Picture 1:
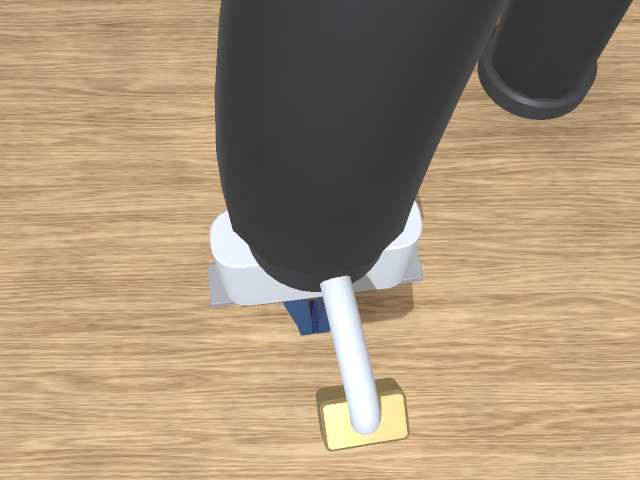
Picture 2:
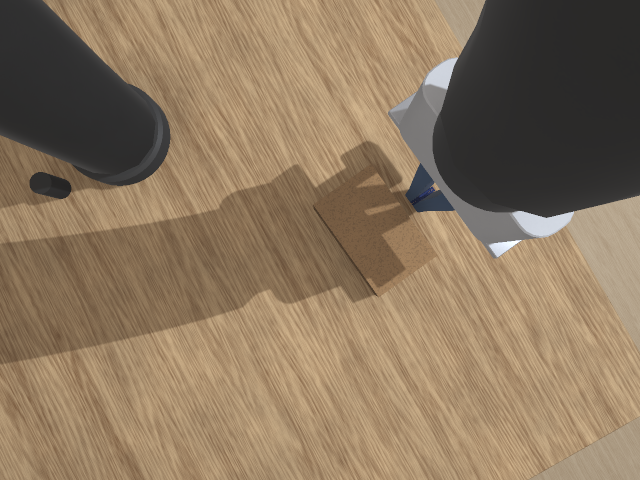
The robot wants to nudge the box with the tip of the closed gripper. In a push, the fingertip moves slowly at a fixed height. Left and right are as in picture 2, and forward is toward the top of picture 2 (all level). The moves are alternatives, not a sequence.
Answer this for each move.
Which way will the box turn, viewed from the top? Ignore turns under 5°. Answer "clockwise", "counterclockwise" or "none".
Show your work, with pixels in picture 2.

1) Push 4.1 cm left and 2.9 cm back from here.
Center of mass: [372, 231]
Path: [417, 199] to [372, 231]
The line of the push goes through the center of mass.
That leaves almost no lever to turn it.
Answer: none

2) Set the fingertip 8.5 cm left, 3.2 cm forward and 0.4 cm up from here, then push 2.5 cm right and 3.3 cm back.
Center of mass: [372, 231]
Path: [321, 162] to [349, 199]
Looking along the push, its line passes 0.1 cm left of the center of mass.
That leaves almost no lever to turn it.
Answer: none

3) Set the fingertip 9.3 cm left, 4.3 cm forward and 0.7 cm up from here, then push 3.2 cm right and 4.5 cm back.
Center of mass: [372, 231]
Path: [312, 149] to [349, 200]
Looking along the push, its line passes 0.1 cm right of the center of mass.
That leaves almost no lever to turn it.
Answer: none

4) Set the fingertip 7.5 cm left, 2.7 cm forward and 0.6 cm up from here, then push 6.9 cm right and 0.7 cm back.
Center of mass: [372, 231]
Path: [333, 167] to [412, 175]
Looking along the push, its line passes 5.2 cm left of the center of mass.
Pushing on the left turns it clockwise.
Answer: clockwise

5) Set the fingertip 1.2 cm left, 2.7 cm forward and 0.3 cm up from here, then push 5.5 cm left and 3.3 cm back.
Center of mass: [372, 231]
Path: [404, 168] to [342, 205]
Looking along the push, its line passes 3.3 cm right of the center of mass.
Pushing on the right turns it counterclockwise.
Answer: counterclockwise

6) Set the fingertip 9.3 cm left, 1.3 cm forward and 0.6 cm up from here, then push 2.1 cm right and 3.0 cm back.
Center of mass: [372, 231]
Path: [312, 184] to [337, 218]
Looking along the push, its line passes 1.9 cm right of the center of mass.
Pushing on the right turns it counterclockwise.
Answer: counterclockwise

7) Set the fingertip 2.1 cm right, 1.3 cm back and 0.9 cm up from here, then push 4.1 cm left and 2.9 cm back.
Center of mass: [372, 231]
Path: [445, 213] to [398, 246]
Looking along the push, its line passes 2.3 cm left of the center of mass.
Pushing on the left turns it clockwise.
Answer: clockwise

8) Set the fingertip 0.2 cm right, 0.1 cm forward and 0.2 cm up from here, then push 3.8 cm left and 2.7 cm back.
Center of mass: [372, 231]
Path: [420, 197] to [377, 228]
The line of the push goes through the center of mass.
That leaves almost no lever to turn it.
Answer: none
